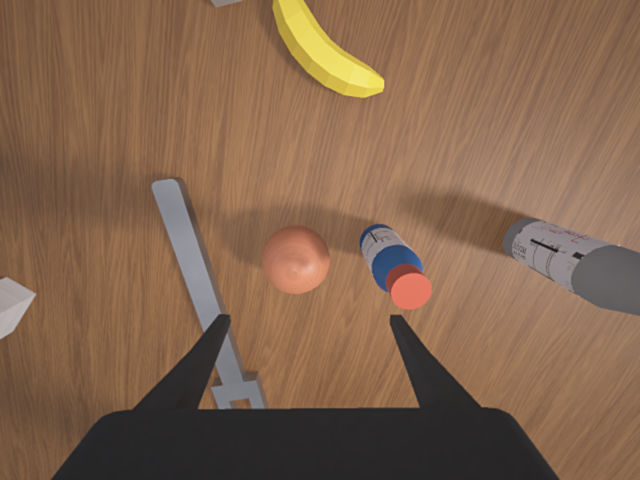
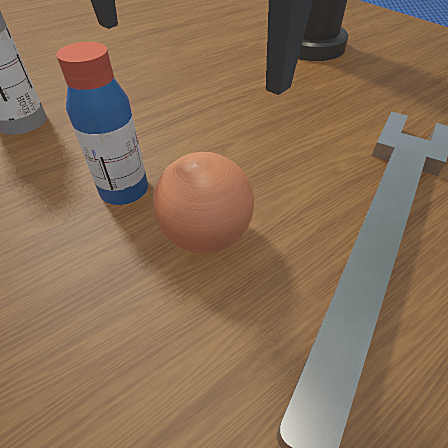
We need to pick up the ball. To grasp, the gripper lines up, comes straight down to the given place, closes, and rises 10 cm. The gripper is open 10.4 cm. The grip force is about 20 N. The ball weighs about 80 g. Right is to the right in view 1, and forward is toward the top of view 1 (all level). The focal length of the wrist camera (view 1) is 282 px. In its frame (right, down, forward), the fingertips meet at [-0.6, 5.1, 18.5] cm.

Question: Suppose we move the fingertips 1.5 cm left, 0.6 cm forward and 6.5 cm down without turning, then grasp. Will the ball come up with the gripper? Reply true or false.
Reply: false

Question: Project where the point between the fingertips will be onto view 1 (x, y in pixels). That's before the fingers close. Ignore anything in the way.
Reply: [293, 268]

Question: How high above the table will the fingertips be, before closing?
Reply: 5.3 cm

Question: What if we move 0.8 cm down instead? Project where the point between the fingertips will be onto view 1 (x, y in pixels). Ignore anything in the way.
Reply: [310, 311]

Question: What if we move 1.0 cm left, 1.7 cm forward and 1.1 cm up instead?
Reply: [292, 304]

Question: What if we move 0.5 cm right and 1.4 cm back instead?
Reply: [318, 336]

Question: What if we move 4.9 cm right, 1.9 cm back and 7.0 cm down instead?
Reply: [365, 291]

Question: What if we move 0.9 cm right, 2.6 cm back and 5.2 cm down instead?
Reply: [322, 309]

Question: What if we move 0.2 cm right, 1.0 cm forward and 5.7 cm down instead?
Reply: [312, 267]

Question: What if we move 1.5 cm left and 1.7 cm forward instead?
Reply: [286, 295]

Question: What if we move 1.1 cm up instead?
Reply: [310, 329]
